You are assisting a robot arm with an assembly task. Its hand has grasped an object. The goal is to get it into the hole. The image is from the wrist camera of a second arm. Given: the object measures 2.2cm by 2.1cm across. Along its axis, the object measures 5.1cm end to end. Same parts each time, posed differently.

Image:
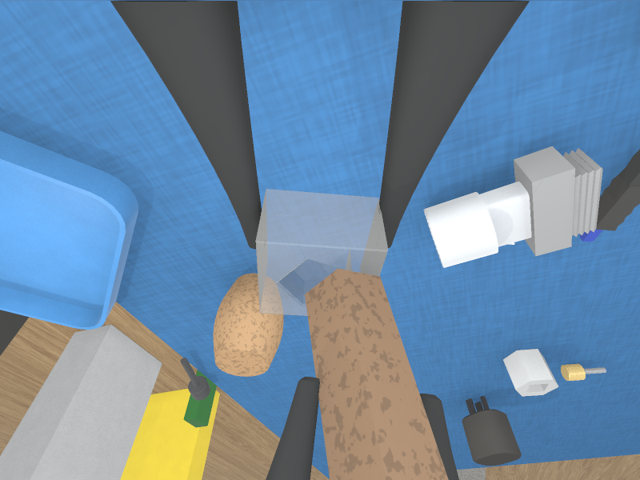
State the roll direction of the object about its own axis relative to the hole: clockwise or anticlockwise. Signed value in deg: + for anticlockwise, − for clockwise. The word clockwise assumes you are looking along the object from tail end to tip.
-1
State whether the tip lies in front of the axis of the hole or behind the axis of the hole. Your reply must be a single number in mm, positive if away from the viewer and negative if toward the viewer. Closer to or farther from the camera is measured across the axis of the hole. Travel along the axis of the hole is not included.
-3.4
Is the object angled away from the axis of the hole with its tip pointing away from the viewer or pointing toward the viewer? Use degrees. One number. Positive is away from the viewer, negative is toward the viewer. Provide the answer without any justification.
-1

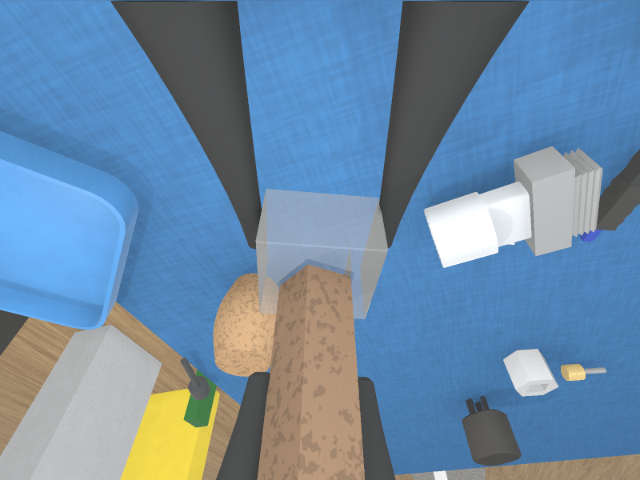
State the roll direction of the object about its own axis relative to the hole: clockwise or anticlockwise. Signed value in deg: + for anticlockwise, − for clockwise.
0
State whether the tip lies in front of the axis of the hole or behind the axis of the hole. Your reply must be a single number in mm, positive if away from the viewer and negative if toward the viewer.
0.0
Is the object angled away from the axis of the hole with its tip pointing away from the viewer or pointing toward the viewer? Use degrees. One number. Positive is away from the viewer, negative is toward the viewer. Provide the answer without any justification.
0

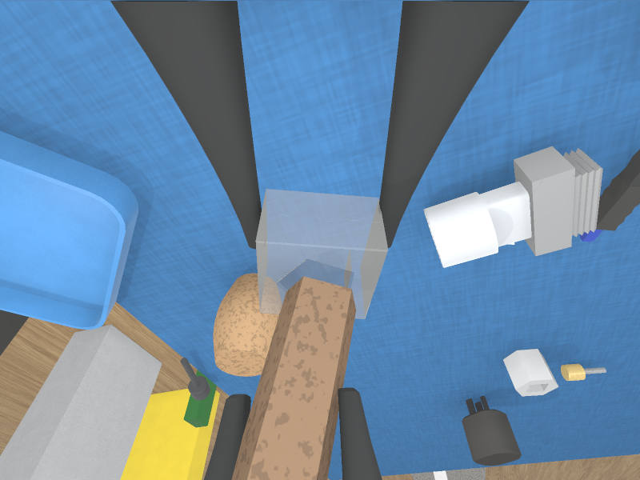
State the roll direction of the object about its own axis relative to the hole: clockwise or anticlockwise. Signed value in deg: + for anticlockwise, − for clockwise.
14
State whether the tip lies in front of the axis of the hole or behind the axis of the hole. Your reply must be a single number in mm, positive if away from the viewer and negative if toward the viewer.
-1.6
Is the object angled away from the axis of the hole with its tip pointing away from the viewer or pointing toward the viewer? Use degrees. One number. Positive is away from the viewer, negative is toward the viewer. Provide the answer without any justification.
-11
